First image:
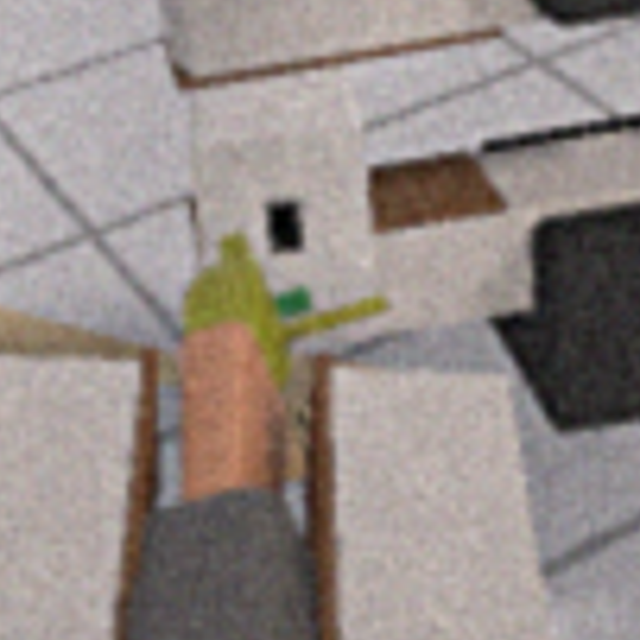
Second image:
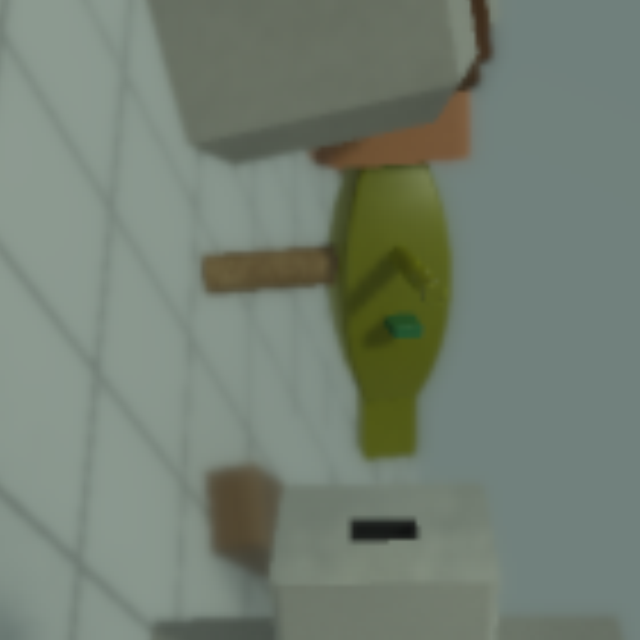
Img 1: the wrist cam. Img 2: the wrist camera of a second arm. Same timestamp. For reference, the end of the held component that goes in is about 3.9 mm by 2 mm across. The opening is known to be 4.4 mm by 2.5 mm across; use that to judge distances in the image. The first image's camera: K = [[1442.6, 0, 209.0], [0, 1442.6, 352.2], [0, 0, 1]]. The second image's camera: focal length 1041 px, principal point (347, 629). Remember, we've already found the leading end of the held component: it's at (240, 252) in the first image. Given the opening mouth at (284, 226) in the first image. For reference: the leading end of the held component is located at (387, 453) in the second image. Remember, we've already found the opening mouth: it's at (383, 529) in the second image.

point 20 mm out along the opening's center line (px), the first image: (298, 358)
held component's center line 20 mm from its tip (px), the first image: (234, 392)
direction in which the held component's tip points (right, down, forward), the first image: [0.04, -0.51, 0.86]
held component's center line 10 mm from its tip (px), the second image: (387, 313)
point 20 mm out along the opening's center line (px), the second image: (380, 239)
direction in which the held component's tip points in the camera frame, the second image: [0.02, 0.82, 0.57]
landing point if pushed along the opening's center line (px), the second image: (387, 504)
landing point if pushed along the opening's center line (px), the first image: (239, 228)

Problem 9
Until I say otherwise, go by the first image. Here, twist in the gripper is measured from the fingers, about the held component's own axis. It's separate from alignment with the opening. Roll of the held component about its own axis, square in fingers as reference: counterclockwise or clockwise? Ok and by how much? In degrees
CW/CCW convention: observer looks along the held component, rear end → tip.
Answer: Can't tell exactly from this view: probably between 17° counterclockwise and 48° counterclockwise. A closer look or another angle would help.

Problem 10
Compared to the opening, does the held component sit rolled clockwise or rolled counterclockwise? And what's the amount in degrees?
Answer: Can't tell exactly from this view: probably between 10° clockwise and 21° counterclockwise. A closer look or another angle would help.

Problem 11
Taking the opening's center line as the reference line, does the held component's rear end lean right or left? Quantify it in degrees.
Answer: 2° left

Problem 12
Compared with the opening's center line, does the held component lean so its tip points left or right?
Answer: right
